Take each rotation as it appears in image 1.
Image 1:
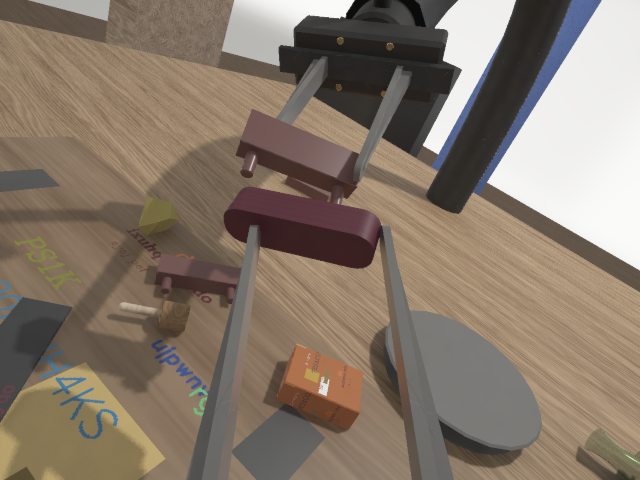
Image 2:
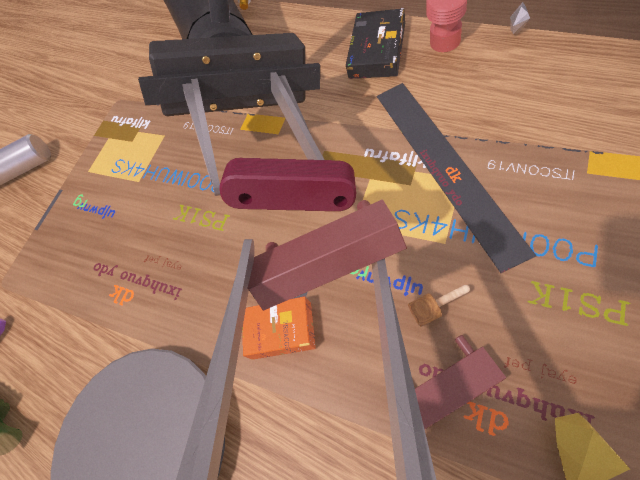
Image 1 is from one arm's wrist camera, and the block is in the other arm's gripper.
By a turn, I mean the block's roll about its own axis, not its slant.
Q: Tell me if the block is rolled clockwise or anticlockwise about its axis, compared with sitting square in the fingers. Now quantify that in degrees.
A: 26° clockwise
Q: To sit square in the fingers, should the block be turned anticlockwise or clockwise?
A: Anticlockwise
